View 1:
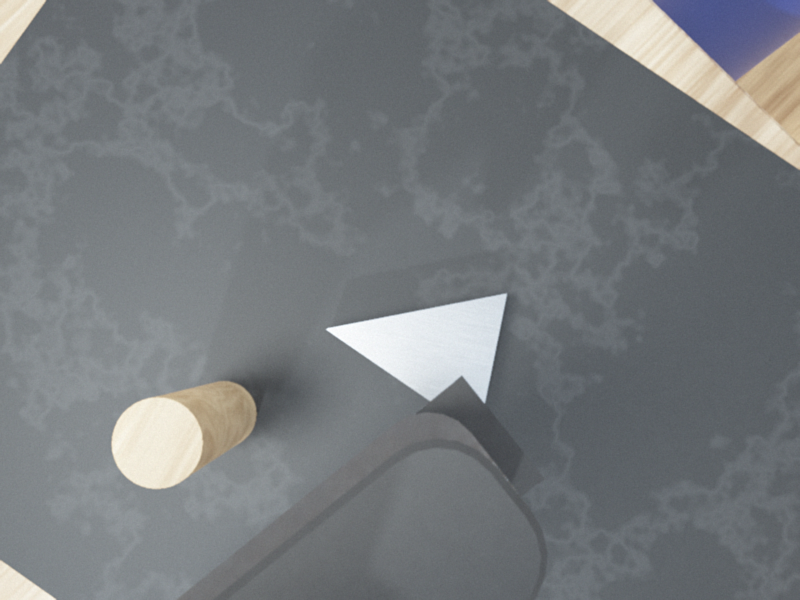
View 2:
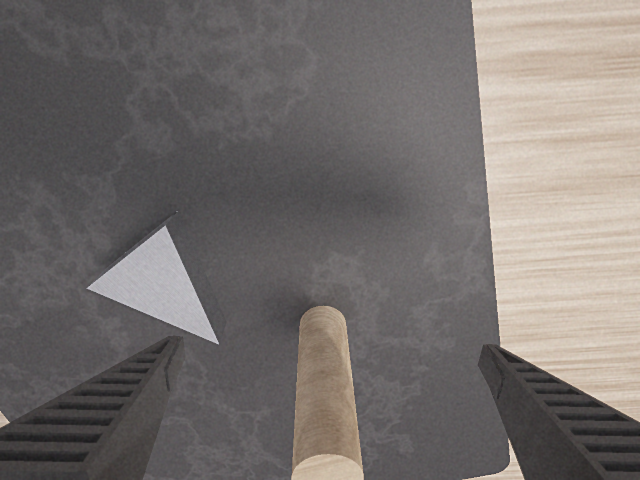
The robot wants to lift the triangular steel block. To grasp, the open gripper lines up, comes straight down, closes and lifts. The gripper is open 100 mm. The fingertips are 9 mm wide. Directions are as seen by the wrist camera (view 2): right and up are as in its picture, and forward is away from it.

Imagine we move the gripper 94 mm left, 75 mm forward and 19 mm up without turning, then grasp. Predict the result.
It's held firmly, and lifts cleanly.

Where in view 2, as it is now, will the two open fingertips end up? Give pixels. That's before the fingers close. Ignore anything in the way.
[51, 271] and [244, 277]

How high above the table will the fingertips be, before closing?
7 mm
